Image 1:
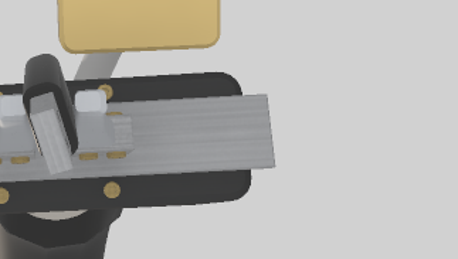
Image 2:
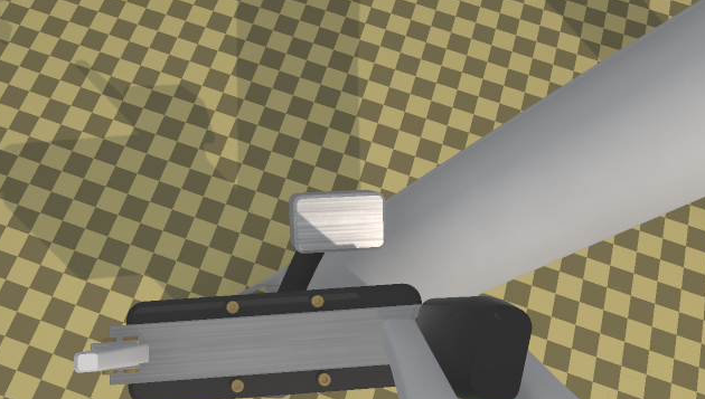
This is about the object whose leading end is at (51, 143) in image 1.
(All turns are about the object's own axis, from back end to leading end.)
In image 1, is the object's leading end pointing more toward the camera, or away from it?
Toward
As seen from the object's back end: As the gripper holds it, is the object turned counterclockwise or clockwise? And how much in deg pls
Clockwise, 14°
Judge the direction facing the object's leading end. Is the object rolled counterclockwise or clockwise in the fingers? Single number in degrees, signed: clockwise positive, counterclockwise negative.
-14
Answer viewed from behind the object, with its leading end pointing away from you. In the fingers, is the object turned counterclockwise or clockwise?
Clockwise
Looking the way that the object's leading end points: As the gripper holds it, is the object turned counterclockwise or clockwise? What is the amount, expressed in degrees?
Clockwise, 14°
